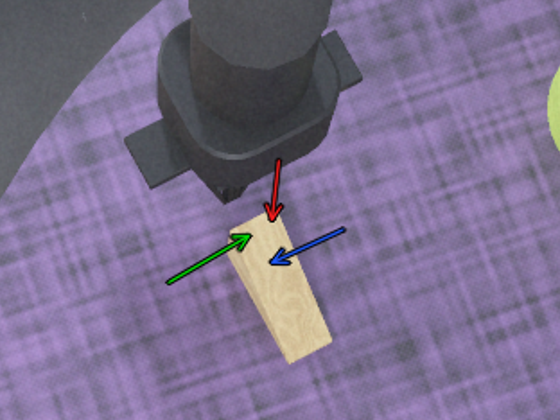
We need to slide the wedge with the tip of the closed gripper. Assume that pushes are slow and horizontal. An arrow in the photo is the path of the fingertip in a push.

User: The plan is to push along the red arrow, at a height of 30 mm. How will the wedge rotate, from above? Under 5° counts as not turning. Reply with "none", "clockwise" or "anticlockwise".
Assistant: none
